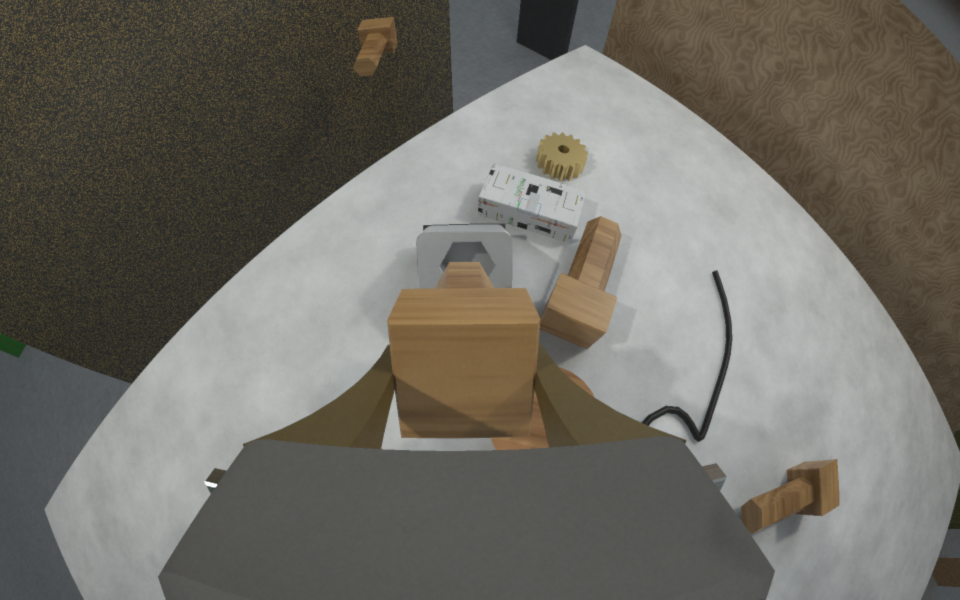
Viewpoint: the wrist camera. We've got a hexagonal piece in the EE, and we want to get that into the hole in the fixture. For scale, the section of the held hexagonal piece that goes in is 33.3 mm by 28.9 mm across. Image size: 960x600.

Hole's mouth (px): (467, 266)
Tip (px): (464, 286)
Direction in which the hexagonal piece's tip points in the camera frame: [-0.04, -0.35, 0.94]
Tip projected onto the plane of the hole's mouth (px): (464, 269)
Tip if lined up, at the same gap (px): (467, 282)
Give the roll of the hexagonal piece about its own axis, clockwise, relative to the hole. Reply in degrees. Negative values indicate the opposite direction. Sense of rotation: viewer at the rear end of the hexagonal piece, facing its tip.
1.0
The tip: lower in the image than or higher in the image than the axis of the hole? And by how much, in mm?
2.3 mm lower
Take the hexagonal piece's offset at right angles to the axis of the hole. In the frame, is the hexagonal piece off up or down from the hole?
down
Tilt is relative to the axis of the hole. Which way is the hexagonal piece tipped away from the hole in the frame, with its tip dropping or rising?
rising
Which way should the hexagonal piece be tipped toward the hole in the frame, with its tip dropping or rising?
dropping
